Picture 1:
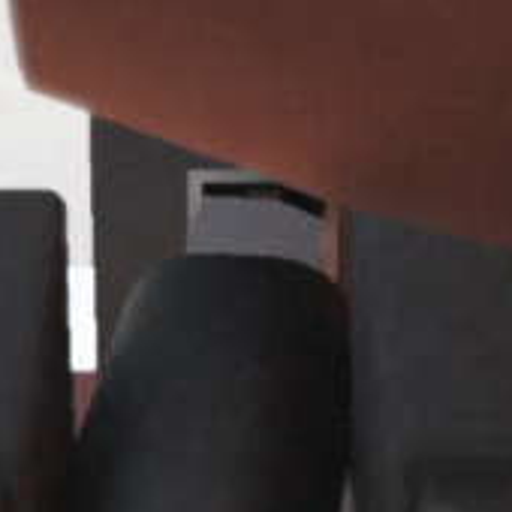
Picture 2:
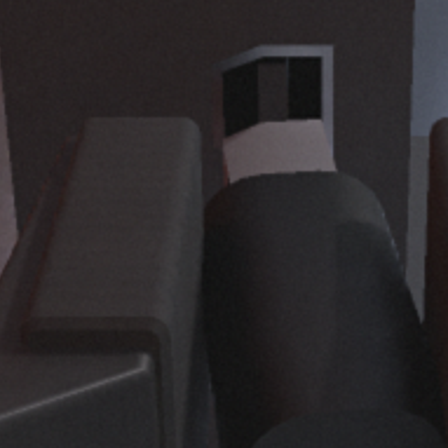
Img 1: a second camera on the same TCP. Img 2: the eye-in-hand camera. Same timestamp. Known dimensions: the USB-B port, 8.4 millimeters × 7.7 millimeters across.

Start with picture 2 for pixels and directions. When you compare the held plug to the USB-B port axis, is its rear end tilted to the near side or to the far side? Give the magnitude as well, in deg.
1° to the near side

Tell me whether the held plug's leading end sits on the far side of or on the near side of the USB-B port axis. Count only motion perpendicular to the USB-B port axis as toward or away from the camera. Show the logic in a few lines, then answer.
Picture 2: tip at (272, 169), USB-B port at (272, 106)
Picture 1: tip at (264, 258), USB-B port at (262, 243)
Let g be the gap along the axis, d the offset away from picture 2's camera, and s the offset to the right in picture 2
s ≈ 0.2 mm
In picture 2 it looks 4.7 mm out along the axis: 0.43 g + 0.9 d = 4.7
In picture 1 it looks 0.9 mm out along the axis: 0.42 g - 0.9 d - 0.11 s = 0.9
Solving: g = 6.6 mm, d = 2.1 mm
So: far side

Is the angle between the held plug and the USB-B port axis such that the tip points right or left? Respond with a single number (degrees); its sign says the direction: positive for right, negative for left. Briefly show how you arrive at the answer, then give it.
Tip at (272, 169)
30 mm back along its center line: (325, 403)
If it were straight, that would be at (260, 408)
The difference has a component of 64.6 px right
At about 17.05 px/mm, that's 64.6 / 17.05 = 3.8 mm
Its rear end leans asin(3.8 / 30) = 7° that way, so its tip points left
So: -7

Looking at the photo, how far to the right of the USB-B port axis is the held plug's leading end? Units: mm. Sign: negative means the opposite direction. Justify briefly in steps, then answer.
Tip at (272, 169), USB-B port at (272, 106)
Gap along the axis ≈ 6.6 mm
Pushed straight in, it lands at (274, 129)
Its miss has a component of 2.6 px right
Scale that way ≈ 12.86 px/mm
Offset = 2.6 / 12.86 = 0.2 mm
So: 0.2
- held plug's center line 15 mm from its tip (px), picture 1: (234, 380)
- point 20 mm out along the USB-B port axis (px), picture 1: (271, 399)
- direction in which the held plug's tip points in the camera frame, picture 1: [0.13, -0.45, 0.88]
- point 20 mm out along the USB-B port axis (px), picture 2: (265, 235)
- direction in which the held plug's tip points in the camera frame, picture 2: [-0.13, -0.48, 0.87]
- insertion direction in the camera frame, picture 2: [0.00, -0.49, 0.87]
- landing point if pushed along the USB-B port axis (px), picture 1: (261, 213)
